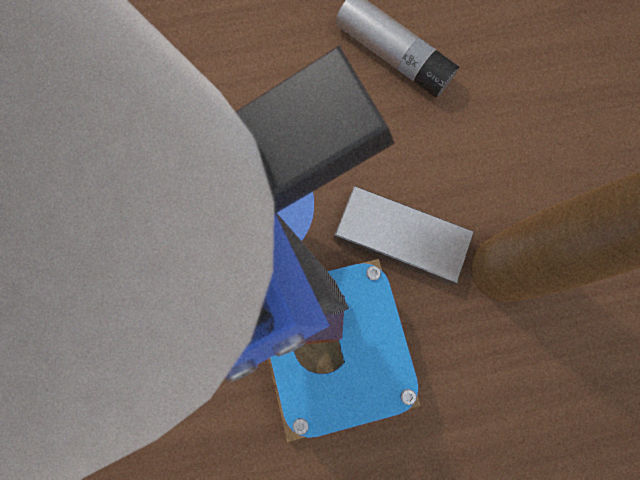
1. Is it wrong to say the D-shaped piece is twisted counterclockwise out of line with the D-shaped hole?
Yes
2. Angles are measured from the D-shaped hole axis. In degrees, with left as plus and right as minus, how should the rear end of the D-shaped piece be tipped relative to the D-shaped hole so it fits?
-18°
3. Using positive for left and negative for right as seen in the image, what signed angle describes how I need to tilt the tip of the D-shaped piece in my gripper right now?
18°
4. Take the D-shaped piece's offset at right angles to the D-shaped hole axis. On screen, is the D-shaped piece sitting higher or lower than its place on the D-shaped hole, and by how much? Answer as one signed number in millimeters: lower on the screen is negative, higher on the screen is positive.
+11.3 mm
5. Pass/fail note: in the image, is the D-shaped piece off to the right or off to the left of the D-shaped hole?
Off to the right
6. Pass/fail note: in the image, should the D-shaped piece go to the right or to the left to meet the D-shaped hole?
To the left
